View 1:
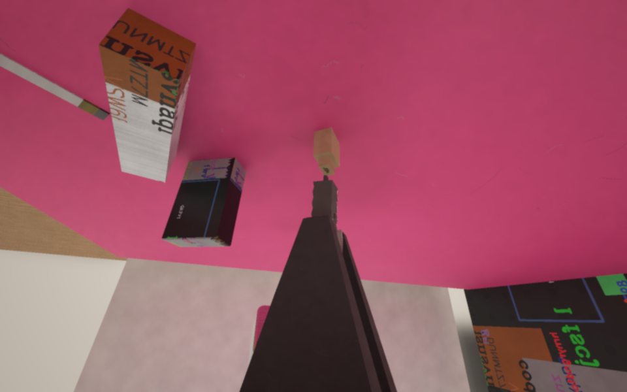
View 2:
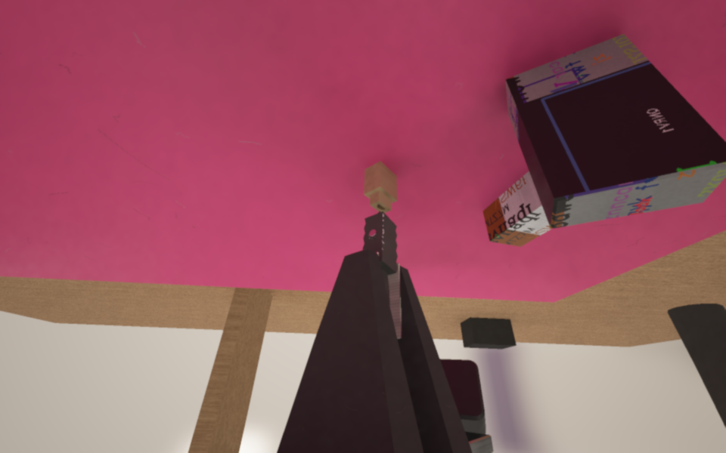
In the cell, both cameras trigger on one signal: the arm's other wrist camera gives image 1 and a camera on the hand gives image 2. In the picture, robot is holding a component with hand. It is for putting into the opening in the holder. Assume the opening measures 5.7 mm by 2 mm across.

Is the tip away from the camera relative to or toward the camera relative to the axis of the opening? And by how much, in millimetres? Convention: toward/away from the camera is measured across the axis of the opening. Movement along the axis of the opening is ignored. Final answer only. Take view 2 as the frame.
Toward, 0.1 mm
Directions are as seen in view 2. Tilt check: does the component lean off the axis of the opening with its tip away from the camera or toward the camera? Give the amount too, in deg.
Away, 7 degrees
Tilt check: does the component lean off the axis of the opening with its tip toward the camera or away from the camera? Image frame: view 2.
Away
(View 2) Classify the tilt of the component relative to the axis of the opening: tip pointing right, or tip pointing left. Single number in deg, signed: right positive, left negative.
1
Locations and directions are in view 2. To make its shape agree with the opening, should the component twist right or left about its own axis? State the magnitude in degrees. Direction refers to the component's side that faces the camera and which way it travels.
Unclear from this view: somewhere between 37 degrees left and 2 degrees right. A closer look or another angle would help.
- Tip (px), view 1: [326, 176]
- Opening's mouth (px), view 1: [326, 170]
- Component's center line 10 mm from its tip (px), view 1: [325, 196]
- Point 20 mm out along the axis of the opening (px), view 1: [326, 207]
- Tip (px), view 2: [381, 214]
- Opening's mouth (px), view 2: [380, 207]
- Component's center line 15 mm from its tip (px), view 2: [380, 242]
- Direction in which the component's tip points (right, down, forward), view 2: [0.05, -0.78, 0.62]
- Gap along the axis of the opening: 3.6 mm
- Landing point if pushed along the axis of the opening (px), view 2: [381, 207]
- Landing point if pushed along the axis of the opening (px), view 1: [326, 170]
